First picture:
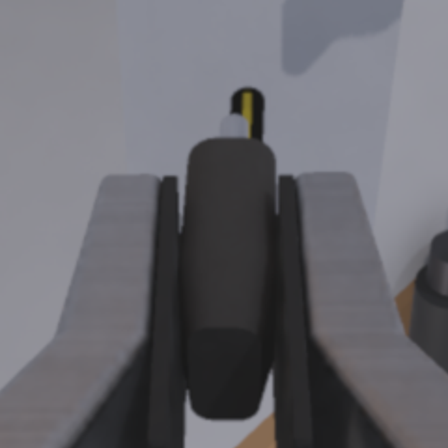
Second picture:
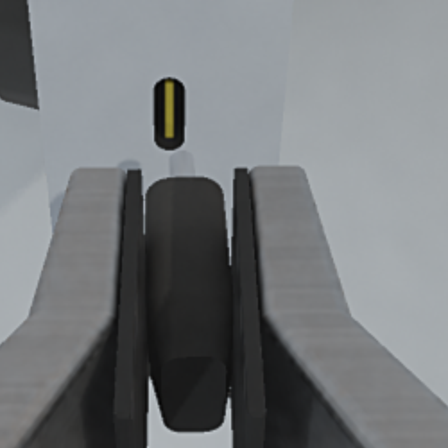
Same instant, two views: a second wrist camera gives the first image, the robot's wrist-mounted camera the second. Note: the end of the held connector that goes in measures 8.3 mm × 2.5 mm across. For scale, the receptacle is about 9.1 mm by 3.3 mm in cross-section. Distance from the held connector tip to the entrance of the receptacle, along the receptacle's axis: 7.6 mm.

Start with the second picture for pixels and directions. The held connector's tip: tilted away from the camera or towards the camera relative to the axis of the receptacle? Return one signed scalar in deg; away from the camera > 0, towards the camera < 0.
-1
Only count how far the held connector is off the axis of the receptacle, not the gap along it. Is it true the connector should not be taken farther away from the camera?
Yes
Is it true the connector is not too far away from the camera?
No
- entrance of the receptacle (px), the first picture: [246, 127]
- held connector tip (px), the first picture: [234, 151]
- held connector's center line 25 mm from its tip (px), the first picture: [225, 351]
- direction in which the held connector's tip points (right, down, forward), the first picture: [0.04, -0.70, 0.71]
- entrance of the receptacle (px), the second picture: [169, 115]
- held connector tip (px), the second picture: [181, 182]
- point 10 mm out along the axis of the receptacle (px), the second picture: [168, 175]
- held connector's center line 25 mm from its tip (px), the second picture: [192, 373]
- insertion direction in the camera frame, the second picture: [0.01, -0.71, 0.70]
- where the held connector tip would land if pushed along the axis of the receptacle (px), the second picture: [181, 136]
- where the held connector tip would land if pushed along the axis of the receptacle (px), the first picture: [233, 103]
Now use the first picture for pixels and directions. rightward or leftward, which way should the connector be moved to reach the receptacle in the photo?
rightward
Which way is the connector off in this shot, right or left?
It's off to the left.
